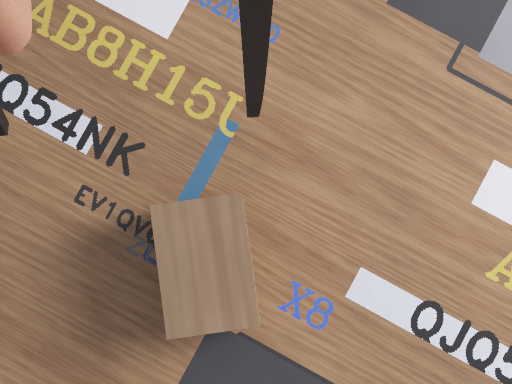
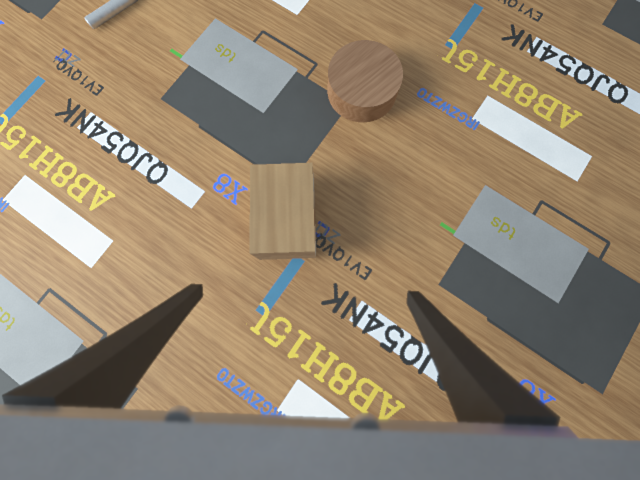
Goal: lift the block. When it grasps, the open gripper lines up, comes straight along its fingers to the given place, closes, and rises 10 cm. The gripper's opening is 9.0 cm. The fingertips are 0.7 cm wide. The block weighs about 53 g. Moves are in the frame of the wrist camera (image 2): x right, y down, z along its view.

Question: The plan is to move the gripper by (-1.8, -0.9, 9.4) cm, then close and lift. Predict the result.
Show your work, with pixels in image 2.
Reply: Open fingertips: (224, 257) and (347, 261)
Their height above the table: 0.7 cm
Way in: clear.
The fingers overlap it by 0.6 cm from their tips.
They only catch its edge, so the first finger pushes it aside.
Answer: A finger catches its edge, and pushes it aside.
